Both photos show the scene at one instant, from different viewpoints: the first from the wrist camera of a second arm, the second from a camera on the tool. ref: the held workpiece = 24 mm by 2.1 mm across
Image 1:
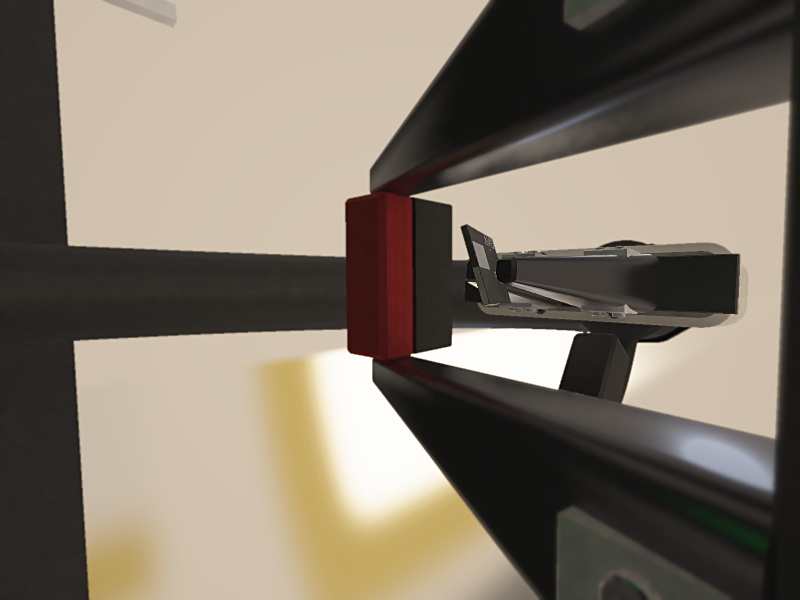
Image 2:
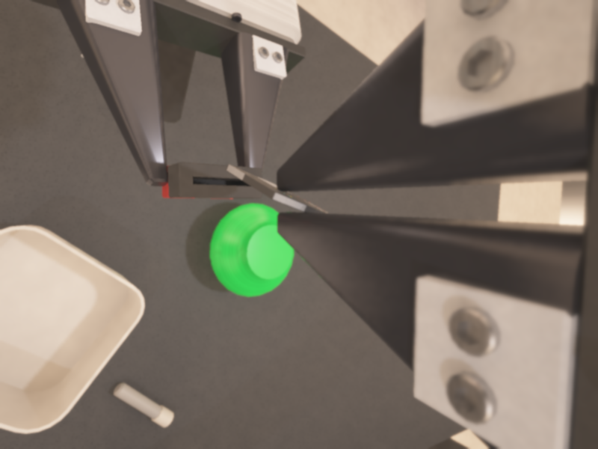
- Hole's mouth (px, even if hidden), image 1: (433,276)
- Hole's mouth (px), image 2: (224,181)
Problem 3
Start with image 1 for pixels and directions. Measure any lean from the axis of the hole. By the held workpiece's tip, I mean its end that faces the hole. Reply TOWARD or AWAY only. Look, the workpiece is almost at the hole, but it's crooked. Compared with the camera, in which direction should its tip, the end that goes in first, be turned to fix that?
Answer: AWAY
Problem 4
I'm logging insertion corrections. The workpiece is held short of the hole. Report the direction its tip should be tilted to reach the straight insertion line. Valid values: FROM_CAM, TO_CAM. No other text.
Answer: FROM_CAM
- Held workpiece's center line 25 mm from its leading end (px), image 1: (494,270)
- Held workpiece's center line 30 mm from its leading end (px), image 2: (303,207)
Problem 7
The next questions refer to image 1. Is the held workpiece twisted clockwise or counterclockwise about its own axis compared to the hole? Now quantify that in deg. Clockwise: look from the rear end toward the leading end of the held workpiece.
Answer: Clockwise, 18 degrees
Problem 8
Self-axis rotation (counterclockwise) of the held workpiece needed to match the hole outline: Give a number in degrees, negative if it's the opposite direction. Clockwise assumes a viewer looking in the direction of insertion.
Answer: 18
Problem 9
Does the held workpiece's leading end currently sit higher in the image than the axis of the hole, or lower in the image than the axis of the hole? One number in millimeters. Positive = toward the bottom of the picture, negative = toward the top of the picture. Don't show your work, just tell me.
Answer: -3.3
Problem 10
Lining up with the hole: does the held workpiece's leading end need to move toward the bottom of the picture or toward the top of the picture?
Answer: Down
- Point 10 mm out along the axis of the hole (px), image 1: (456,276)
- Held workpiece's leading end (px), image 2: (256,179)
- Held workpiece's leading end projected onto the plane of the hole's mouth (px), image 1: (432,263)
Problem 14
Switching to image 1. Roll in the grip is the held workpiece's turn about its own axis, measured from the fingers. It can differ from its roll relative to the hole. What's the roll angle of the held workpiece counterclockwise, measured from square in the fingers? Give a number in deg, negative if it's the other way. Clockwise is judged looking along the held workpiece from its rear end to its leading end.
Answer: -18
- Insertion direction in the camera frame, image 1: [-0.69, 0.05, -0.72]
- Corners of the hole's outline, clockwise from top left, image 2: (193,176), (252,179), (252,186), (193,184)
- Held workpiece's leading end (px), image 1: (474,264)
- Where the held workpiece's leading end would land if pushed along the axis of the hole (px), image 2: (232,182)
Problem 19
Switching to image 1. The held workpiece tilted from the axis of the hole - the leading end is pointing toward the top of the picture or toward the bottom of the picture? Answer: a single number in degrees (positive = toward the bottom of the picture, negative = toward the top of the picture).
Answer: -4
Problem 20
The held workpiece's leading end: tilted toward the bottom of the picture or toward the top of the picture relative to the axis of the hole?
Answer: Up
